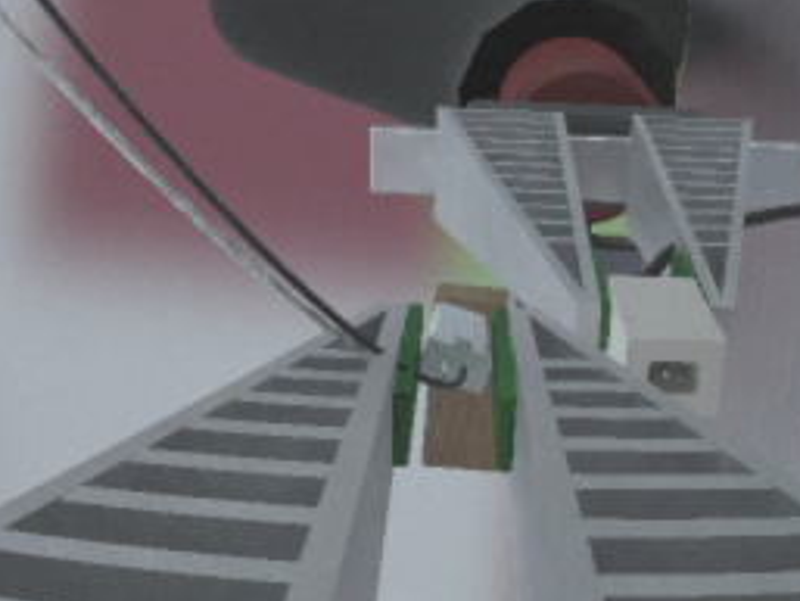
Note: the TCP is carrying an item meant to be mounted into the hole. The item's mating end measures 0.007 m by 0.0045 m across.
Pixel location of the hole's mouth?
[673, 378]

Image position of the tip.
[457, 322]

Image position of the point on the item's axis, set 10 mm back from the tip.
[456, 345]

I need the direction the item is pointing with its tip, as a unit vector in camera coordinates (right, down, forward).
[-0.02, -0.14, 0.99]

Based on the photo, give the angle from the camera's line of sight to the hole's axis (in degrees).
25

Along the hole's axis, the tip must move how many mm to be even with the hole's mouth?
3.4 mm

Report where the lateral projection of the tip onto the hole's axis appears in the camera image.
[676, 387]

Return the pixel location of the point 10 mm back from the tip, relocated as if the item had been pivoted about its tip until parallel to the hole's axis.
[455, 350]

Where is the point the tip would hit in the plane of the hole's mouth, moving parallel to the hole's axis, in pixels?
[458, 314]

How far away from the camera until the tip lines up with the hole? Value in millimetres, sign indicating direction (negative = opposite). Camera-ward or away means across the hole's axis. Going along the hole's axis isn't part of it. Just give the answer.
+15.3

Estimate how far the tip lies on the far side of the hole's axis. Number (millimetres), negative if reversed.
-15.3

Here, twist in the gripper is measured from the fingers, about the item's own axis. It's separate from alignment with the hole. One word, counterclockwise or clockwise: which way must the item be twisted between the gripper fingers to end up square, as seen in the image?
counterclockwise

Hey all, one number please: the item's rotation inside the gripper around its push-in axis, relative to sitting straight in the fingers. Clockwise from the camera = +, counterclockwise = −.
16°

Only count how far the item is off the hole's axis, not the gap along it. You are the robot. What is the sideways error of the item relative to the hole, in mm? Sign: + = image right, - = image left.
-28.9 mm

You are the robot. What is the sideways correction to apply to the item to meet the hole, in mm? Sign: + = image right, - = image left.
+28.9 mm

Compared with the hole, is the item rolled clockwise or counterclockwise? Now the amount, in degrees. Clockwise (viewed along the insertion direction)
17° clockwise

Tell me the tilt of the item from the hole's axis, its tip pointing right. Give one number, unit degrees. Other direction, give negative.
-2

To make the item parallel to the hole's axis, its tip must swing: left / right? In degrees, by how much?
2° right

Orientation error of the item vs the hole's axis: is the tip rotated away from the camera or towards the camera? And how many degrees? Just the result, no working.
3° away

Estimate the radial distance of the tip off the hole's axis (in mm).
32.7
